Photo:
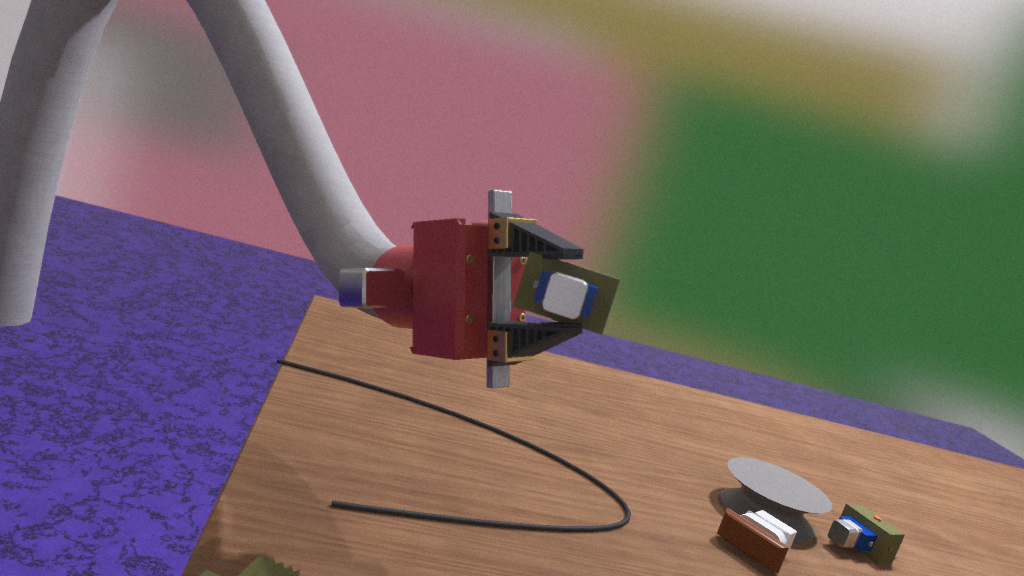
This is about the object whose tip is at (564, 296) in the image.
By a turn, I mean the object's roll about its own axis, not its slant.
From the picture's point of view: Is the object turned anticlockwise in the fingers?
no
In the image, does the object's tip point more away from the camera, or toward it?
toward
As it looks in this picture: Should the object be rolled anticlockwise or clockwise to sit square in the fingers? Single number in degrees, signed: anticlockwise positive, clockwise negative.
17
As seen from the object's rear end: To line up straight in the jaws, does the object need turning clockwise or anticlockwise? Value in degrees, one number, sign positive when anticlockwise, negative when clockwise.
-17
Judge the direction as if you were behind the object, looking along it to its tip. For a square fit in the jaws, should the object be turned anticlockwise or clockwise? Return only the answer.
clockwise
